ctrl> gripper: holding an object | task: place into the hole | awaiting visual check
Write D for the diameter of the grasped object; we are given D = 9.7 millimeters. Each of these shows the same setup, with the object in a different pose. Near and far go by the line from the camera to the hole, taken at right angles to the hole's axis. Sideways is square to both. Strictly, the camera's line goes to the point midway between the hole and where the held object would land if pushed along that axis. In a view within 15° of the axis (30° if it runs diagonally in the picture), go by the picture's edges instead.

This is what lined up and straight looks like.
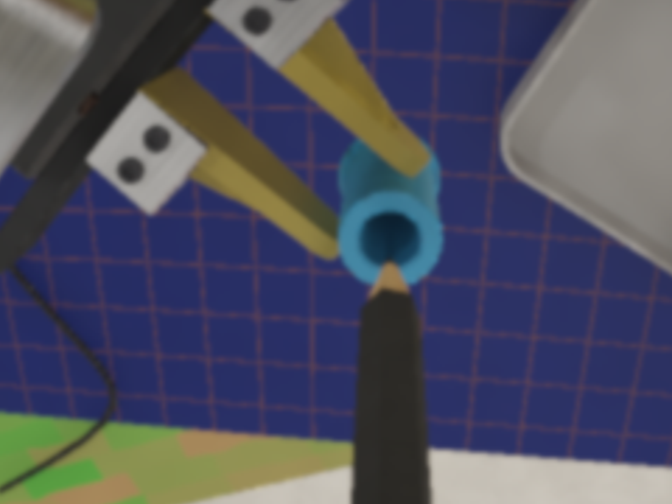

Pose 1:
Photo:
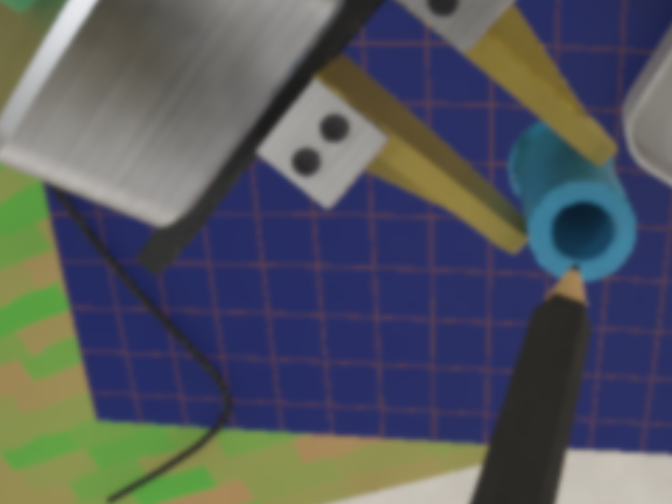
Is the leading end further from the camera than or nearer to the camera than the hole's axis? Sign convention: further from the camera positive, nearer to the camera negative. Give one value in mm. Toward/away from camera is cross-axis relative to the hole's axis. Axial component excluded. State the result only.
4.2
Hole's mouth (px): (583, 232)
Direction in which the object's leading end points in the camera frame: [0.27, -0.52, 0.81]
